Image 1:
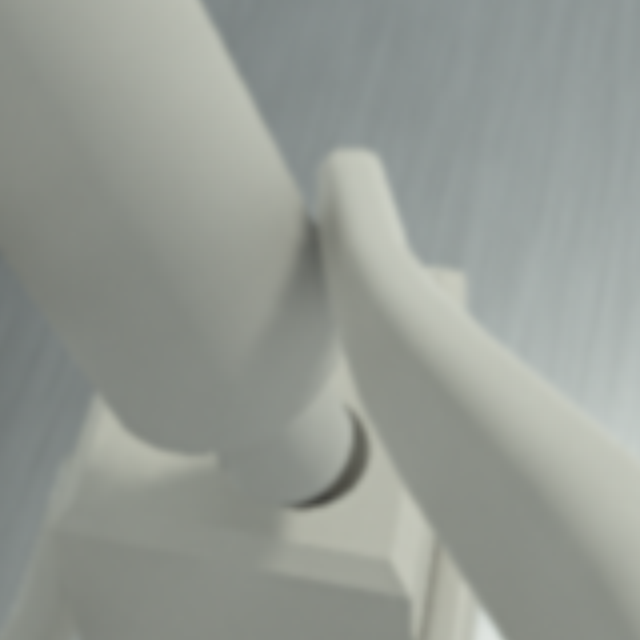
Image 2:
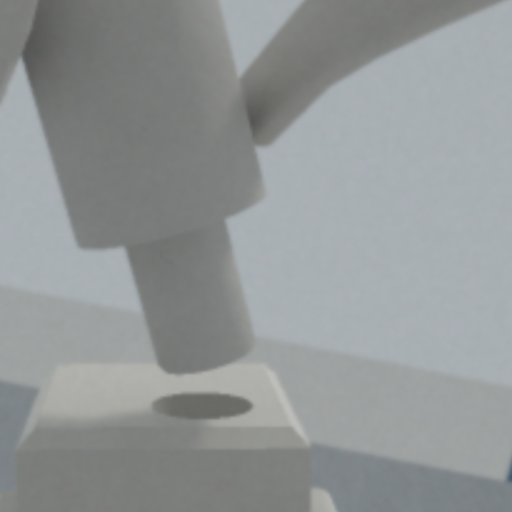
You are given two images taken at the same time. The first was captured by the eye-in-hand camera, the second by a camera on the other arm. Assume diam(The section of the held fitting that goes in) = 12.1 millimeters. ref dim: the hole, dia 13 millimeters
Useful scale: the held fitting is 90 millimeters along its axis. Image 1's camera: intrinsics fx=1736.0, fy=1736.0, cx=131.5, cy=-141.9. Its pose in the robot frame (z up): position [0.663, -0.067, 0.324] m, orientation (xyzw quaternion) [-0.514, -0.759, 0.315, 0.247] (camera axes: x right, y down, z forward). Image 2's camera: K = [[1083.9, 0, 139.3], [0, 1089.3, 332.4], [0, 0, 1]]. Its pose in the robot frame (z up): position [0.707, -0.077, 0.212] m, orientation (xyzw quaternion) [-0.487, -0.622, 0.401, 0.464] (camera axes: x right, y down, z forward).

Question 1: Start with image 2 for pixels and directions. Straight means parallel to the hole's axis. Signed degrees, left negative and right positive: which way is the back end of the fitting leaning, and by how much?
-14.7°

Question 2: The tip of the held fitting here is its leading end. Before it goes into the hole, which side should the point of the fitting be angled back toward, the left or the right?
It should be angled back toward the left.

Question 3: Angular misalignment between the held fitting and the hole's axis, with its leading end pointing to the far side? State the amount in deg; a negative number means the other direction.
5.1

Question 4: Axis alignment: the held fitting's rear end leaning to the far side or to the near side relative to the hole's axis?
near side

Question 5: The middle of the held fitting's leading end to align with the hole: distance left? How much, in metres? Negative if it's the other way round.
0.0007

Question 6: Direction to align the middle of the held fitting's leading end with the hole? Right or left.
left

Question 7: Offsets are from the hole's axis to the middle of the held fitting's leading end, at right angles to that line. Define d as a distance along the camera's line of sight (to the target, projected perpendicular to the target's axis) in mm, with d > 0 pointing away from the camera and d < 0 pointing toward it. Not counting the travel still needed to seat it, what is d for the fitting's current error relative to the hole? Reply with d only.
-5.0

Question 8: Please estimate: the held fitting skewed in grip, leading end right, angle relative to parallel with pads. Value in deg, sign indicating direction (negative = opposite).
23.6
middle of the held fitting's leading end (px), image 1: (290, 447)
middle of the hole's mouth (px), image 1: (301, 448)
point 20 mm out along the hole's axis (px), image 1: (287, 314)
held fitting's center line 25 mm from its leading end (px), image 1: (189, 280)
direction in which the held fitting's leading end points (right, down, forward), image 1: [0.38, 0.74, 0.55]
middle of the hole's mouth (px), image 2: (201, 405)
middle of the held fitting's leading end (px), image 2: (207, 355)
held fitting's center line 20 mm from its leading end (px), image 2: (164, 195)
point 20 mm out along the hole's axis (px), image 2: (202, 246)
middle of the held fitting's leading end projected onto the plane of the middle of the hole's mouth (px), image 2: (207, 415)
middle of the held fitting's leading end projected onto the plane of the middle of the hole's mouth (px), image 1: (295, 495)

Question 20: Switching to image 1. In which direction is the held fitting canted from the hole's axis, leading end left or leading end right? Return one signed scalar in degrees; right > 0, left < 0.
15.5

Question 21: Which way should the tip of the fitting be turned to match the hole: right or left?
Left
